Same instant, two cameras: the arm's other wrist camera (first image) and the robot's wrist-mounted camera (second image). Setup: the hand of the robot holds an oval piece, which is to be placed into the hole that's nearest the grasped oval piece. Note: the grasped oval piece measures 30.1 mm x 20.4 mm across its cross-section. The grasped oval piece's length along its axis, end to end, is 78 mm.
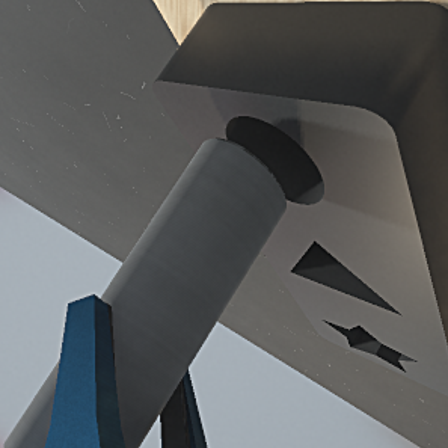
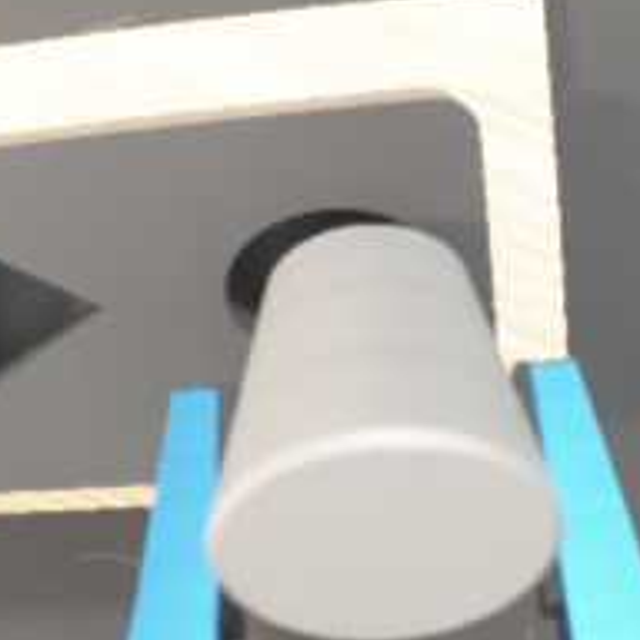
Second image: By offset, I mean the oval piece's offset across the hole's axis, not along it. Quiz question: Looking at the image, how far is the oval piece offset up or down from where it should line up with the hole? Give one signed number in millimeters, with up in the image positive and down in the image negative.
+1.4 mm

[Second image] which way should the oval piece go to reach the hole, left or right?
left

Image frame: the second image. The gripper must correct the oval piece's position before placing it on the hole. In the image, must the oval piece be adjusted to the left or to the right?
To the left
